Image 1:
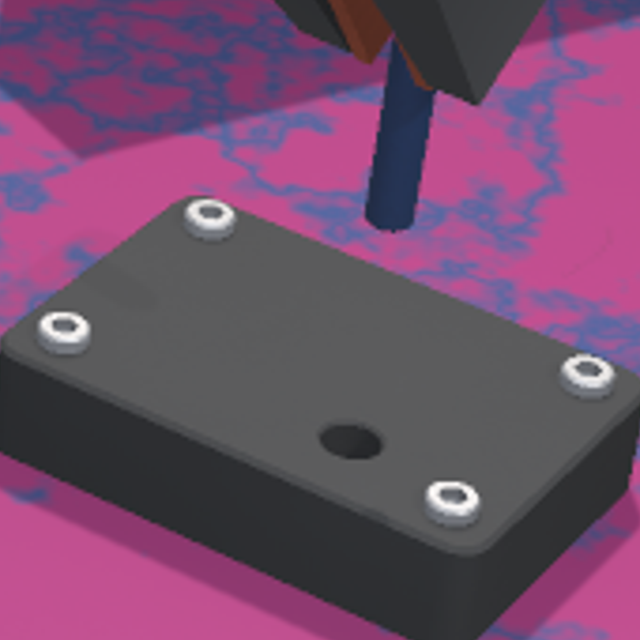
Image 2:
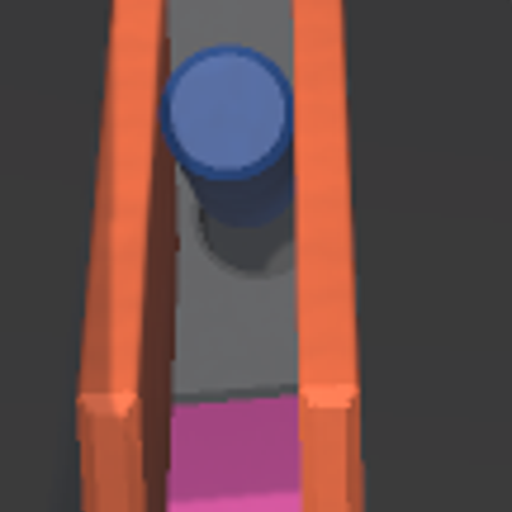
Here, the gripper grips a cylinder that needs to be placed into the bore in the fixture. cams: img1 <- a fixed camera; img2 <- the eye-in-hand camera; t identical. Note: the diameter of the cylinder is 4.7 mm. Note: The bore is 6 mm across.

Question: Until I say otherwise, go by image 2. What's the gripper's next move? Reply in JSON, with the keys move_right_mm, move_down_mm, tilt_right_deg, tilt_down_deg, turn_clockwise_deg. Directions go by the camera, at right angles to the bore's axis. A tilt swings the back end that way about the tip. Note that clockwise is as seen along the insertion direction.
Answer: {"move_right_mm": 0.0, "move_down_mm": 0.3, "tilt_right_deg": 0, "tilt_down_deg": 0, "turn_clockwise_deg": 0}
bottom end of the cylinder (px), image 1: (388, 221)
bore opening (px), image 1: (351, 439)
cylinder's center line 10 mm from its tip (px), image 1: (403, 129)
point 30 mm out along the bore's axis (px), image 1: (394, 173)
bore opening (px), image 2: (257, 213)
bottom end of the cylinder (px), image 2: (245, 175)
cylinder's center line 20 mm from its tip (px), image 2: (235, 139)
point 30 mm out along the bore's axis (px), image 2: (243, 174)
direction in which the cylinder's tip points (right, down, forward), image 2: [-0.04, 0.20, 0.98]
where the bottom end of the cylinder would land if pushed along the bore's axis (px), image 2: (256, 207)
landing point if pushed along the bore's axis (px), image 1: (353, 437)
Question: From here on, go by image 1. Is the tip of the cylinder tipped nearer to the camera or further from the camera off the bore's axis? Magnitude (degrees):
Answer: 0°
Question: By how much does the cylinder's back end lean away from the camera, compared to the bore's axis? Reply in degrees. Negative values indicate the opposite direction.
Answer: 0
